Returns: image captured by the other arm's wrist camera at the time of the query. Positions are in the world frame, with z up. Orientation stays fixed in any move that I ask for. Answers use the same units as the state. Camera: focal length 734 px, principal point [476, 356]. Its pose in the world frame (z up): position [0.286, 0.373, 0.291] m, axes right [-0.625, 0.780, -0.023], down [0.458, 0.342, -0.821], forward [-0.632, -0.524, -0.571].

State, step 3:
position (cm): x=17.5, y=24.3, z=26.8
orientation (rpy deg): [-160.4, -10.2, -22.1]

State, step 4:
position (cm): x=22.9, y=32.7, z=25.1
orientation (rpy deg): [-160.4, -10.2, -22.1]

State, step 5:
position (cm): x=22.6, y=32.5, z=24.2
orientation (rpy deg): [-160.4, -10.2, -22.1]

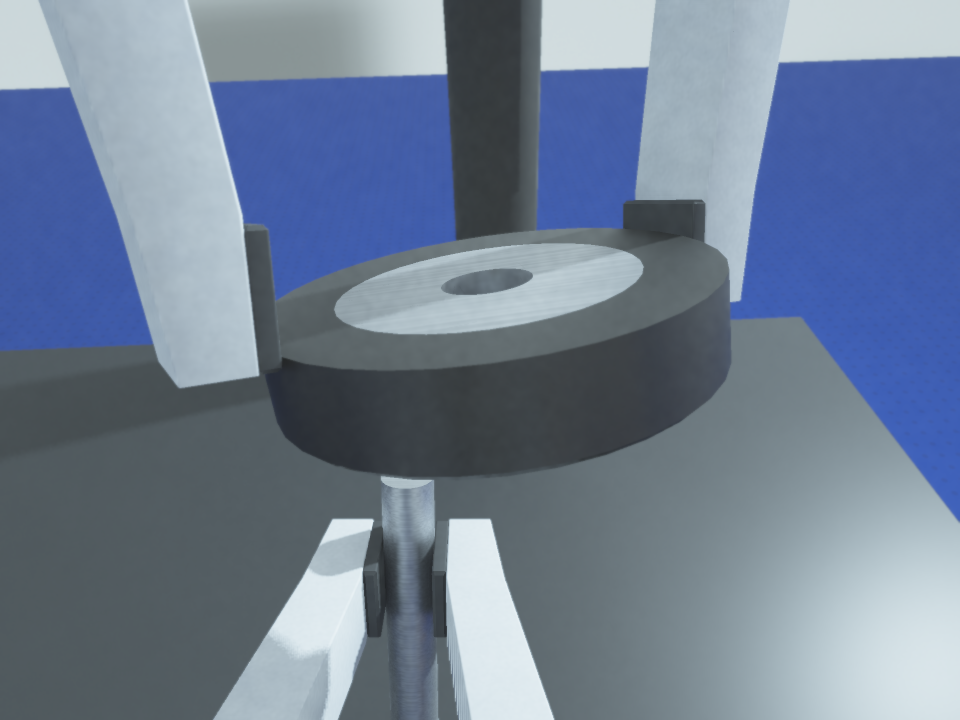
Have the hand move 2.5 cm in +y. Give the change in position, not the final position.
x=0.0, y=2.5, z=0.0
